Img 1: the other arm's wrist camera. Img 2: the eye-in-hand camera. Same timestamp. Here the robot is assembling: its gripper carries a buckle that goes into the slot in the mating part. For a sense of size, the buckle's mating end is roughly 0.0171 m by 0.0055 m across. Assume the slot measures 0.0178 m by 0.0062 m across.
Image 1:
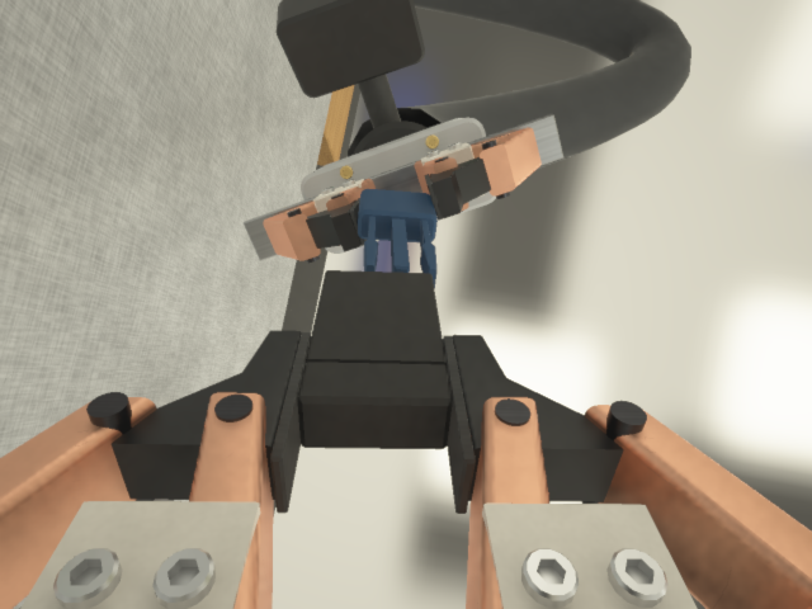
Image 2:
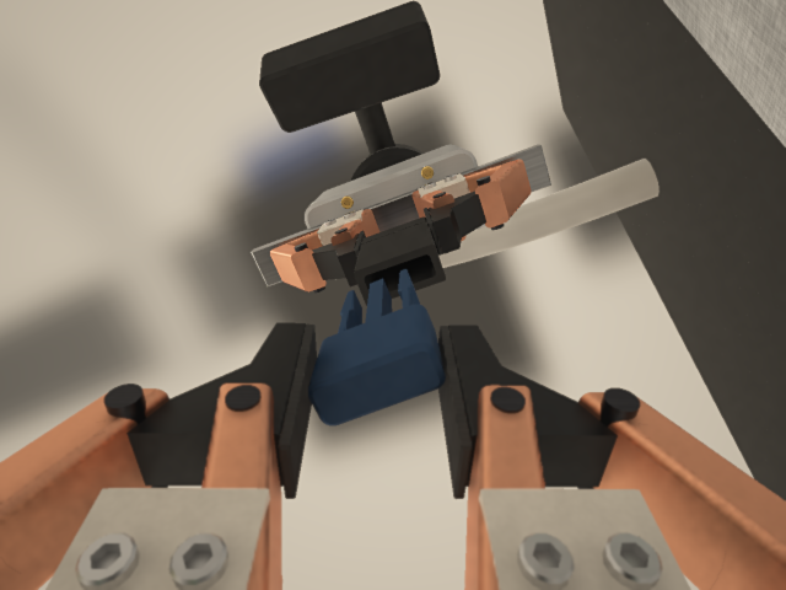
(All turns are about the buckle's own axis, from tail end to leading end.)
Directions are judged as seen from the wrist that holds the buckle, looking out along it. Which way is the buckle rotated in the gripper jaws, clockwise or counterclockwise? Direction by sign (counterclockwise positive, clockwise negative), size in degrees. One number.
24
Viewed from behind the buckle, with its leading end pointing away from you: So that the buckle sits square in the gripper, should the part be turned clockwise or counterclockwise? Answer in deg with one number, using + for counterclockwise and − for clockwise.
-24
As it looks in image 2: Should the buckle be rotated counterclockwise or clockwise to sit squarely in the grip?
Clockwise
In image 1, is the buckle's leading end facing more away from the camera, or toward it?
Toward
